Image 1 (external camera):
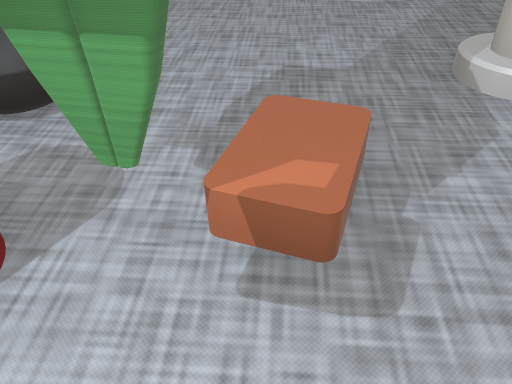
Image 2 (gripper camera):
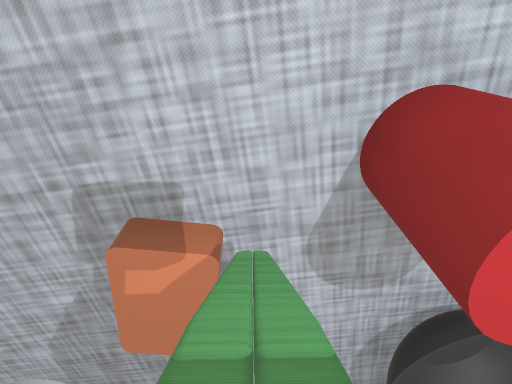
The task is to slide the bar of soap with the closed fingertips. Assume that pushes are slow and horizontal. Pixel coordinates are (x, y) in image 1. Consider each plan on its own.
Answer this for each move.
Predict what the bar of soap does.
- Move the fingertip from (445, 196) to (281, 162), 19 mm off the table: It slides, and turns clockwise by about 25° (seen from above).
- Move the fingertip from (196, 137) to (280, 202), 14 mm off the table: It slides, and turns counterclockwise by about 40° (seen from above).
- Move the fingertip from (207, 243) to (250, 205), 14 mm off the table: It slides along with almost no turn.
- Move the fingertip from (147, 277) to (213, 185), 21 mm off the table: It slides, and turns clockwise by about 5° (seen from above).
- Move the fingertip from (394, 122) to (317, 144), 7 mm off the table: It slides, and turns counterclockwise by about 10° (seen from above).
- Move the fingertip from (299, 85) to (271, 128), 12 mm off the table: It slides, and turns counterclockwise by about 5° (seen from above).
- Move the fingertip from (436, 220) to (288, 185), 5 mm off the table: It slides, and turns clockwise by about 25° (seen from above).
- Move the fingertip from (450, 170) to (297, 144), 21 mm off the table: It slides, and turns counterclockwise by about 20° (seen from above).
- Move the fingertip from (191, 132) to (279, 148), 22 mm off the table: It slides along with almost no turn.
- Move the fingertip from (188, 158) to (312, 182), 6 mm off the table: It slides along with almost no turn.
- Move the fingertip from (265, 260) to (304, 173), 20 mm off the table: It slides, and turns counterclockwise by about 10° (seen from above).
